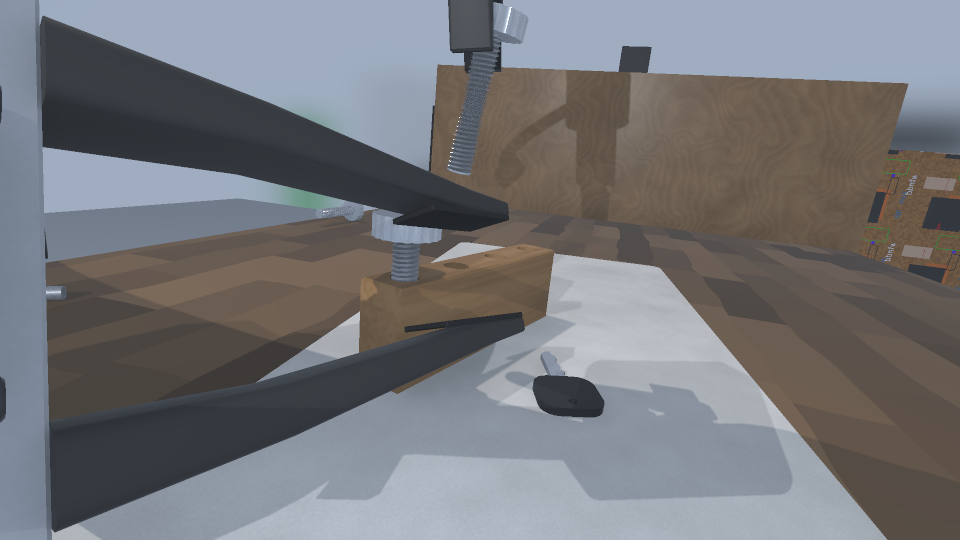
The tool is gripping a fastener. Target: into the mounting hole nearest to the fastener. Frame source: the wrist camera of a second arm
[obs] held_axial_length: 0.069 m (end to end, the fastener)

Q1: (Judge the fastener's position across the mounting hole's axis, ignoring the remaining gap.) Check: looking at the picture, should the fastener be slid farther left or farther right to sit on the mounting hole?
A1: Farther right
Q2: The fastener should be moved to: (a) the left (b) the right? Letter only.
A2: b
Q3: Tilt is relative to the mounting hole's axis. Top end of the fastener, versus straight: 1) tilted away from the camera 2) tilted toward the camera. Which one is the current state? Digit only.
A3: 2
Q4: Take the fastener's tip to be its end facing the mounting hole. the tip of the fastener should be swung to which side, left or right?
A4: right
